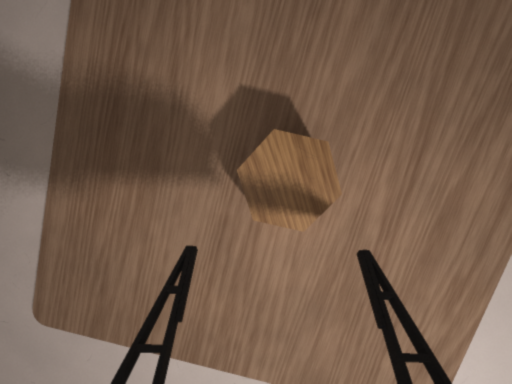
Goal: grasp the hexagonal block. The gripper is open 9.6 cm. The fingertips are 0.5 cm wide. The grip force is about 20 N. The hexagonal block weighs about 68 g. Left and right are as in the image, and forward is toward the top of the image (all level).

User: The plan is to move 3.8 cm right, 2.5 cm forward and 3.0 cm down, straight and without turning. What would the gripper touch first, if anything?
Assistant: The hexagonal block

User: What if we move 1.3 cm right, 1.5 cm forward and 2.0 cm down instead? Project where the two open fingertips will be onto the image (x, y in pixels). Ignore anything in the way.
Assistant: (224, 215) and (366, 218)

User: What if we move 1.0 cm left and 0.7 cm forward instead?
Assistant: (179, 235) and (340, 239)

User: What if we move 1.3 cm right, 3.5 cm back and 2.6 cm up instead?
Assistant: (210, 333) and (400, 339)
